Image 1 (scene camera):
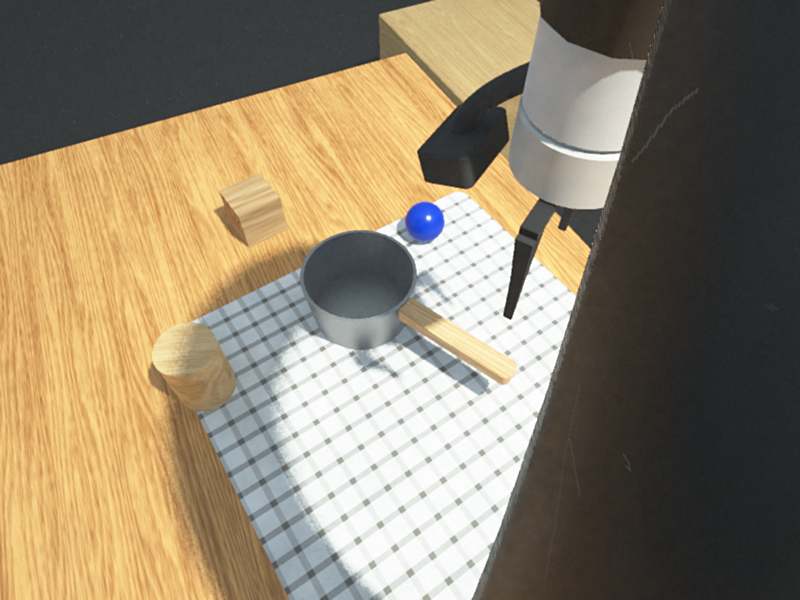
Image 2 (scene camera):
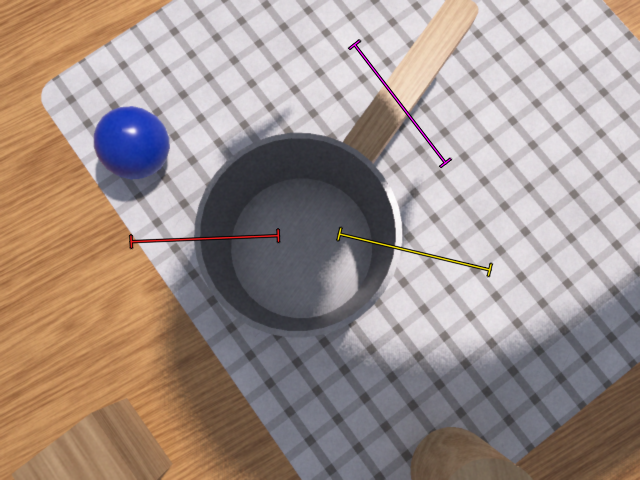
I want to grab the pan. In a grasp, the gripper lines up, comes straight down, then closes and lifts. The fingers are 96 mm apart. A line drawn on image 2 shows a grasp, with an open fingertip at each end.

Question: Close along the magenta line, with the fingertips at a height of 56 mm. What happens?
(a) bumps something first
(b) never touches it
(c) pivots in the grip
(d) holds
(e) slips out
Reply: c
